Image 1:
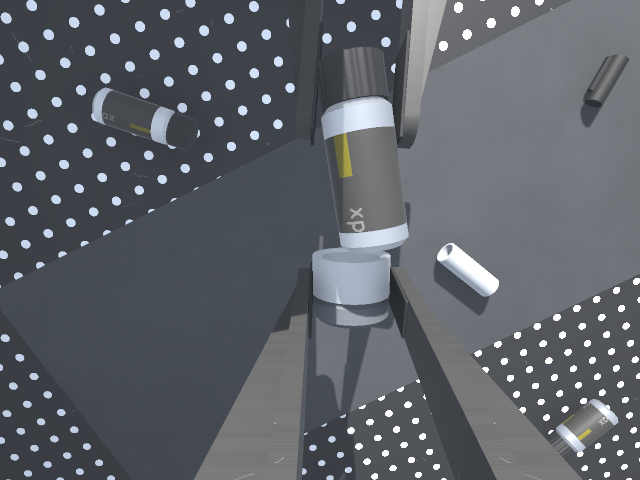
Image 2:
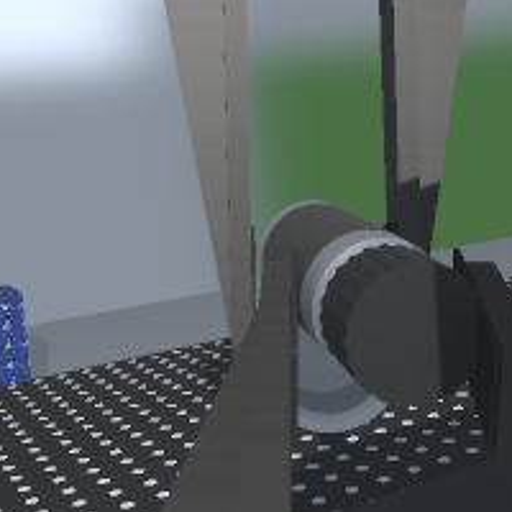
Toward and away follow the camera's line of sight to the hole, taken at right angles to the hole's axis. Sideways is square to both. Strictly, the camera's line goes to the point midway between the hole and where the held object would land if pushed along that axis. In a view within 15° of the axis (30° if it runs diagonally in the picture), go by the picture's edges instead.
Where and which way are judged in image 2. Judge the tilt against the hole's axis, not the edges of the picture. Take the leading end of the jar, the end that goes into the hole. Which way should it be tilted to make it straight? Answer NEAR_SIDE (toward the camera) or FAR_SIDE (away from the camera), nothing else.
FAR_SIDE
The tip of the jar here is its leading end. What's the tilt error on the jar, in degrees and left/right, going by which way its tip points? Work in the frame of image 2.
8° left
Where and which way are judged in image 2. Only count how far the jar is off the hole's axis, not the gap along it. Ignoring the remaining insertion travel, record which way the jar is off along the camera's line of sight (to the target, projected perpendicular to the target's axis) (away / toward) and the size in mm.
Toward, 24 mm
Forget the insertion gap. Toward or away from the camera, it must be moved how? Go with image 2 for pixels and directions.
Away from the camera
